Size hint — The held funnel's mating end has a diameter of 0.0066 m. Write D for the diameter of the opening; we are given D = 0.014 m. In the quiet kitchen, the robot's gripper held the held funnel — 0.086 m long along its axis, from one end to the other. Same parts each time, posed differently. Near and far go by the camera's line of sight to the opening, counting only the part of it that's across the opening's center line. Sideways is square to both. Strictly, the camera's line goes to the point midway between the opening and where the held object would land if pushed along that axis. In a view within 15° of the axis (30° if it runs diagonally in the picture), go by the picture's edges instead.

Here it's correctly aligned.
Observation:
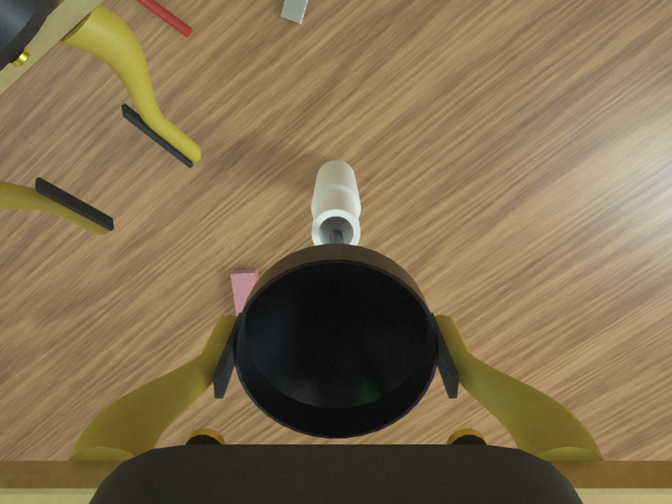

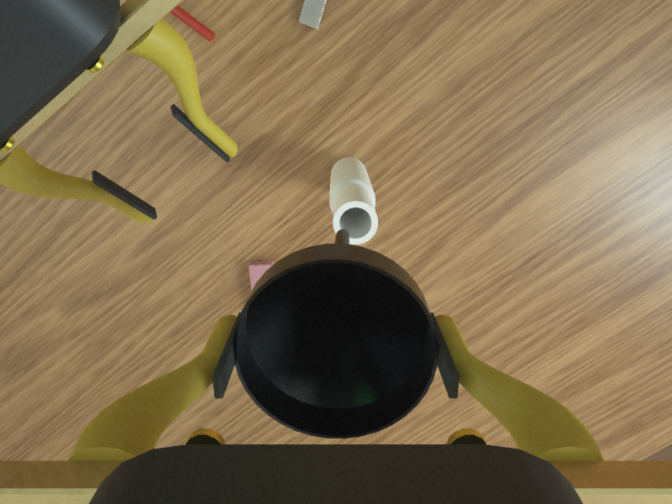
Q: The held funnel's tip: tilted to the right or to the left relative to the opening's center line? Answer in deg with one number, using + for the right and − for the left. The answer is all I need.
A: 2
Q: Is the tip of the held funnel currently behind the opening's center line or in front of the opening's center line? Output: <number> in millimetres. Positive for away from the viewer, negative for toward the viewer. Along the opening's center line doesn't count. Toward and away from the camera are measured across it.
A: -1.5
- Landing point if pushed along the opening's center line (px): (341, 221)
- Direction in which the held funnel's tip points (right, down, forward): [0.03, -0.34, 0.94]
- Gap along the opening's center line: 20.9 mm

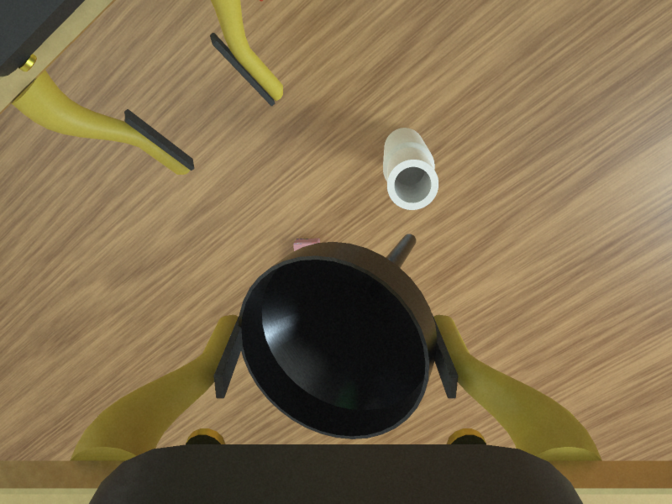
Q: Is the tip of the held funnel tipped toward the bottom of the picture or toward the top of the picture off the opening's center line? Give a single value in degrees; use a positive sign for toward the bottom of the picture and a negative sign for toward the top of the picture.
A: 0
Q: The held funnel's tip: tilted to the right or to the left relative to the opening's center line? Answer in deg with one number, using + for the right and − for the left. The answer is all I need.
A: 14
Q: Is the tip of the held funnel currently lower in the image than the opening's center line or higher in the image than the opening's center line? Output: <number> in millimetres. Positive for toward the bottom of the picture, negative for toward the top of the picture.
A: 19.7
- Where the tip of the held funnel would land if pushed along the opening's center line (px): (408, 234)
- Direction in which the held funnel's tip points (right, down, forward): [0.35, -0.31, 0.89]
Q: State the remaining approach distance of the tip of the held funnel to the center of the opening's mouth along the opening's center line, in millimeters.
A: Hard to tell when looking along the axis: about 0 to 16 mm. A look from the side would settle it.

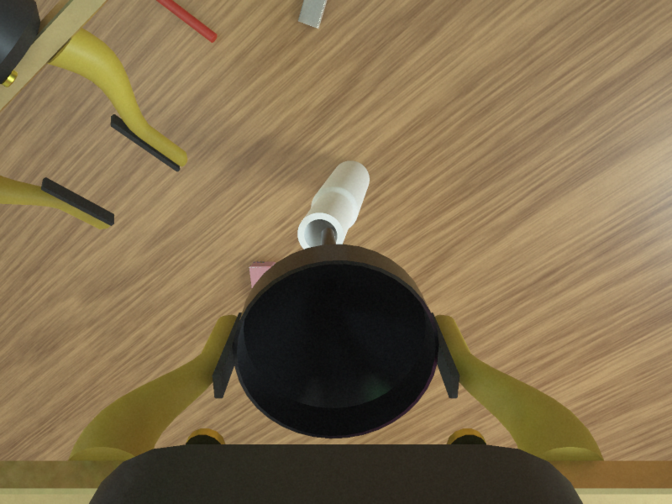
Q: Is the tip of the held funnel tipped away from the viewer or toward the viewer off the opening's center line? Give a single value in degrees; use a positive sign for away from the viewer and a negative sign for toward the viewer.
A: 5
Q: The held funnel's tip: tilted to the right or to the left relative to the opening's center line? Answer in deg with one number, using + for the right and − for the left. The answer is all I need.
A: -9
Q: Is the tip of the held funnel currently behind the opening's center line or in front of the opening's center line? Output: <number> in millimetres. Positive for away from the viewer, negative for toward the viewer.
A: -5.9
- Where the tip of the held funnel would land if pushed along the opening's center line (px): (331, 226)
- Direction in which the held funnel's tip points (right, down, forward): [-0.04, -0.34, 0.94]
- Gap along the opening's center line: 10.7 mm

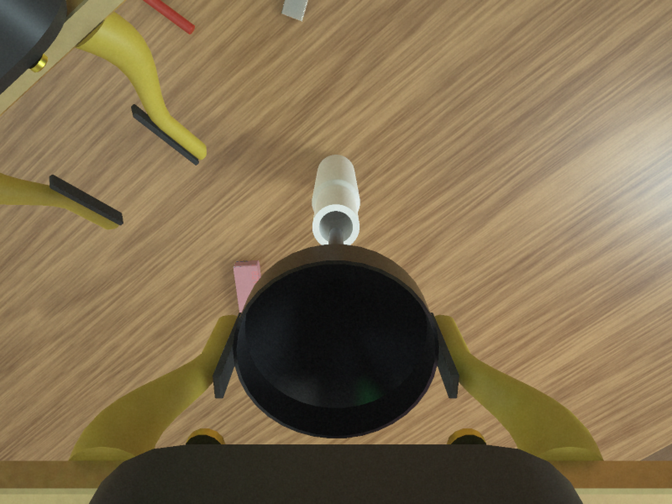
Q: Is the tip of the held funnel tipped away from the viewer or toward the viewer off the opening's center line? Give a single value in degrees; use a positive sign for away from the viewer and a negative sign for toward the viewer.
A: 0
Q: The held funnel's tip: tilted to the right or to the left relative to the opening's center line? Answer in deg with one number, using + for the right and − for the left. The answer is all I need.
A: 0
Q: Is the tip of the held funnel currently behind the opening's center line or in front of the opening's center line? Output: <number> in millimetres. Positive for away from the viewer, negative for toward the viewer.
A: -0.7
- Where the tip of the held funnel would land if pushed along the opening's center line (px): (336, 225)
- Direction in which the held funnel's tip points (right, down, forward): [0.00, -0.34, 0.94]
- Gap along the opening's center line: 11.1 mm

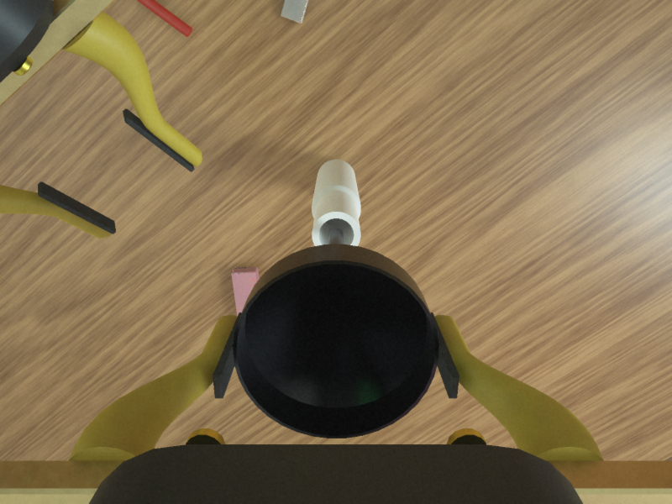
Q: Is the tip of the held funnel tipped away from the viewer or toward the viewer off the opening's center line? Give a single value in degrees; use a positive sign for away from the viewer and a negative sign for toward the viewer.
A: 0
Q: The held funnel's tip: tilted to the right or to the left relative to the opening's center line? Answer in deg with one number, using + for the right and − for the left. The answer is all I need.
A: 0
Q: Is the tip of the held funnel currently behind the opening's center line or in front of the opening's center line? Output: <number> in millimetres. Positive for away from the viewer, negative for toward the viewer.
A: -1.7
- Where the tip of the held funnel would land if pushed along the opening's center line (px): (336, 231)
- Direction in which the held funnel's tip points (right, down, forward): [0.00, -0.34, 0.94]
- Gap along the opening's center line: 4.2 mm

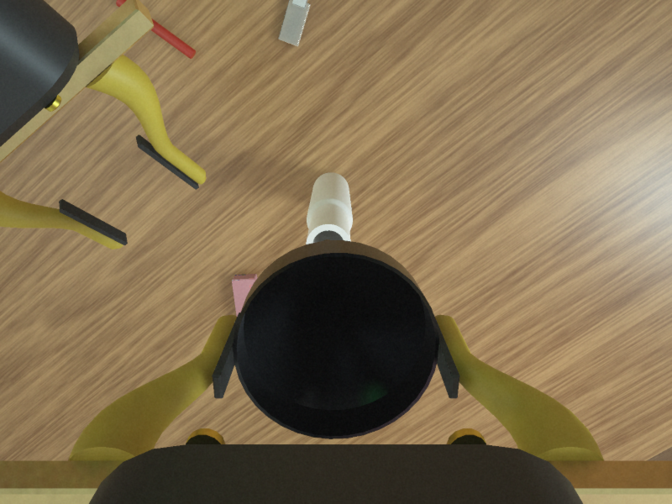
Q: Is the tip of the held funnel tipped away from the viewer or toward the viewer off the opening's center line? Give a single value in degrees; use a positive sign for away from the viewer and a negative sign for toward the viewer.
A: 3
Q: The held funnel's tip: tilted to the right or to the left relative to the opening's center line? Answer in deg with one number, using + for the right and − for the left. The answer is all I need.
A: -2
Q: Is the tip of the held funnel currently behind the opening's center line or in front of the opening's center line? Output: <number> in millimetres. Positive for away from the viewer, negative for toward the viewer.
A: -6.3
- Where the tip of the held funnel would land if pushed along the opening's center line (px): (328, 231)
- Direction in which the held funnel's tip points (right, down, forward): [-0.04, -0.28, 0.96]
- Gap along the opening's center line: 18.8 mm
